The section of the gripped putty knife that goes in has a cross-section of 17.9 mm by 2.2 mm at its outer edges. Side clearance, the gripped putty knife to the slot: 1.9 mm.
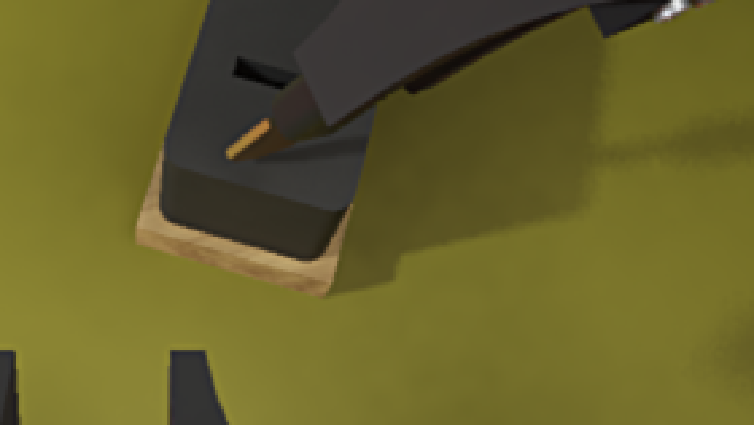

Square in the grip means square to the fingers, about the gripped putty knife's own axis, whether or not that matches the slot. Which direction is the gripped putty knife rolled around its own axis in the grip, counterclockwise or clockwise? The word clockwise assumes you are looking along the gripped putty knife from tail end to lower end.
clockwise
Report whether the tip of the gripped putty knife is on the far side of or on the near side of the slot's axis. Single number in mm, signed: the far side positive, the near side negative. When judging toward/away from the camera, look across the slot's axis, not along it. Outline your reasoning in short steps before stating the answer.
Lower end at (246, 158), slot at (274, 77)
Gap along the axis ≈ 2.4 mm
Pushed straight in, it lands at (245, 162)
Its miss has a component of 89.3 px to the near side
Scale that way ≈ 3.46 px/mm
Offset = 89.3 / 3.46 = 25.8 mm
Final answer: -25.8
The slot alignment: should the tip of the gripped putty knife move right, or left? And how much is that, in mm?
right, 1.6 mm
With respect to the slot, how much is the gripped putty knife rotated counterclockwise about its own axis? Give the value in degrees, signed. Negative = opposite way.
35
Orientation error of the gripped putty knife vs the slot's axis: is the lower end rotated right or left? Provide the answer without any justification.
left
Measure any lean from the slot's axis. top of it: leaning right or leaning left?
right
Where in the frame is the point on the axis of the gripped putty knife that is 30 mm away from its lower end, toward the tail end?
(298, 119)
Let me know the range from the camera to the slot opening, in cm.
29.5 cm
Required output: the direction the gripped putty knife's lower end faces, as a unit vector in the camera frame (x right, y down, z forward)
[-0.30, 0.23, 0.92]
